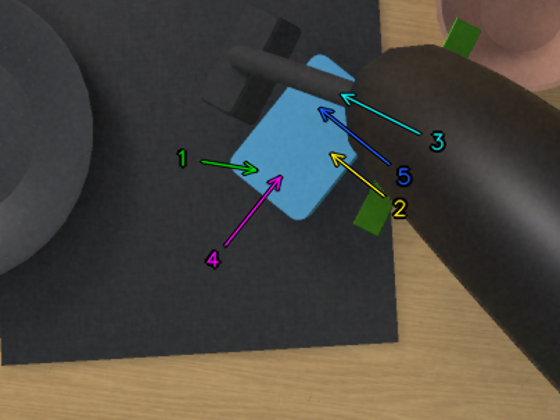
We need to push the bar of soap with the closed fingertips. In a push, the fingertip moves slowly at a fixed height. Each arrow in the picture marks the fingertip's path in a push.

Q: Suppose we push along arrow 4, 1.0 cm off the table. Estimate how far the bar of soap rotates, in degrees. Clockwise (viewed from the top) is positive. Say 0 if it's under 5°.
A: 0
